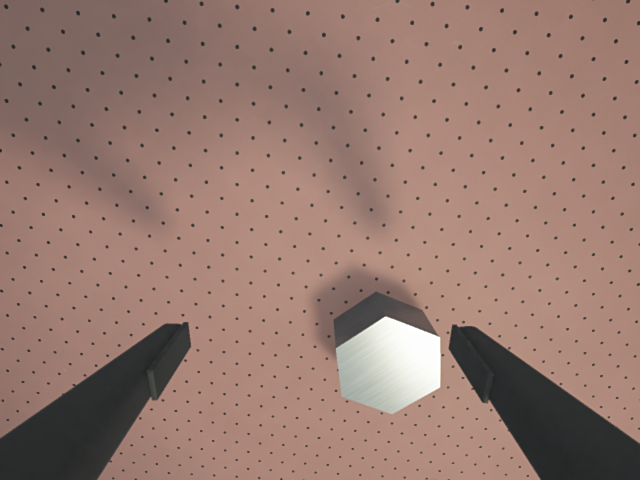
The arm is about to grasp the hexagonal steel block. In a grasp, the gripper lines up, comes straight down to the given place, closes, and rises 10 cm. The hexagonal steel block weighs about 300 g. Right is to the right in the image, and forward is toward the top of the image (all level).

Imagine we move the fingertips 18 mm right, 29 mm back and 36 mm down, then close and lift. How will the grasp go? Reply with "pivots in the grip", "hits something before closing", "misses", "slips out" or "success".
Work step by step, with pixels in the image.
Open fingertips: [264, 343] and [449, 345]
Their height above the table: 9 mm
Way in: clear.
The fingers overlap it by 14 mm from their tips.
Width at the pads: 44 mm
Once gripped, the pads press on it about 5° from head-on.
Weight: about 300 g
Center of mass: [383, 351], 2 mm horizontally from the middle of where it's gripped
The pads can hold that.
Answer: success

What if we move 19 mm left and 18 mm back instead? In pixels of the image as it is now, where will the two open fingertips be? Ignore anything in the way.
[143, 377] and [391, 380]
